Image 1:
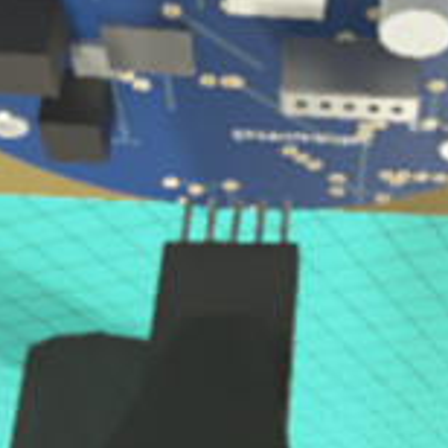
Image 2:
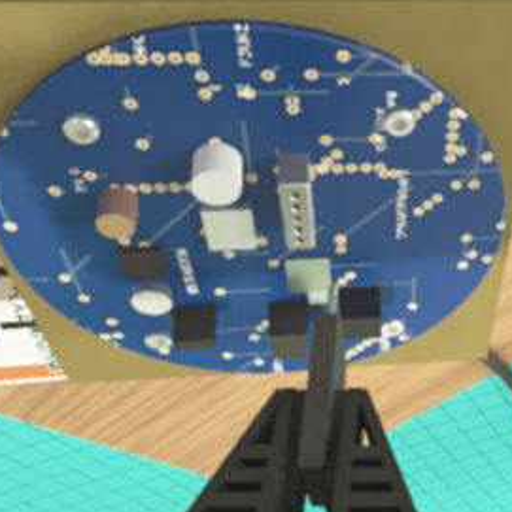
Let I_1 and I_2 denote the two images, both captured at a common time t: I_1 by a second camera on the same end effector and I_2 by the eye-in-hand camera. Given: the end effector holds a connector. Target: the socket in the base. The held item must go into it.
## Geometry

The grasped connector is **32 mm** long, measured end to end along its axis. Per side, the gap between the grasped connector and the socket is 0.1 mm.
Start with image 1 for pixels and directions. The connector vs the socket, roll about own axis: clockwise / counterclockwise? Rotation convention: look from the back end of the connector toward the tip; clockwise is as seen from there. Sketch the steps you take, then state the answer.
Across its tip, its midline runs from (185, 200) to (291, 201)
Matched to the socket, that would run from (184, 198) to (291, 203)
So it's rolled about 4° counterclockwise
Answer: counterclockwise

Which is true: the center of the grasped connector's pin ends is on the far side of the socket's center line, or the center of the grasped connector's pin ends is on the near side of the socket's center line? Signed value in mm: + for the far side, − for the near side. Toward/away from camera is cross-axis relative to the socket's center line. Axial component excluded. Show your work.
Image 1: tip at (238, 200), socket at (349, 107)
Image 2: tip at (335, 306), socket at (297, 219)
Let g be the gap along the axis, d the offset away from image 1's camera, and s the offset to the right in image 1
s ≈ -11.0 mm
In image 1 it looks 10.3 mm out along the axis: 0.82 g + 0.57 d + 0.03 s = 10.3
In image 2 it looks 5.8 mm across the axis (right is positive): 1.0 d - 0.02 s = 5.8
Solving: g = 9.1 mm, d = 5.6 mm
Answer: 5.6

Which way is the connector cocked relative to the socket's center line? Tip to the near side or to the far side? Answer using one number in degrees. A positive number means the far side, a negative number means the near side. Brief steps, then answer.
Tip at (238, 200)
10 mm back along its center line: (229, 280)
If it were straight, that would be at (230, 286)
The difference has a component of 5.3 px to the near side
At about 4.43 px/mm, that's 5.3 / 4.43 = 1.2 mm
Its back end leans asin(1.2 / 10) = 7° that way, so its tip points to the far side
Answer: 7
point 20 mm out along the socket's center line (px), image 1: (342, 276)
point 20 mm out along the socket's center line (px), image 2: (299, 321)
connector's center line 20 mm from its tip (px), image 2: (324, 414)
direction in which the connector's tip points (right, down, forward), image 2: [0.00, -0.80, 0.60]
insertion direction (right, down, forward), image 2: [-0.12, -0.80, 0.59]
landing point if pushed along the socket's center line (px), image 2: (333, 263)
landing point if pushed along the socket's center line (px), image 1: (244, 128)

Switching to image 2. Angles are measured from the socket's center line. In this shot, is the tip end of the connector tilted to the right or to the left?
It's tilted to the right.

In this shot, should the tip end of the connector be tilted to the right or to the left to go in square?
It should be tilted to the left.
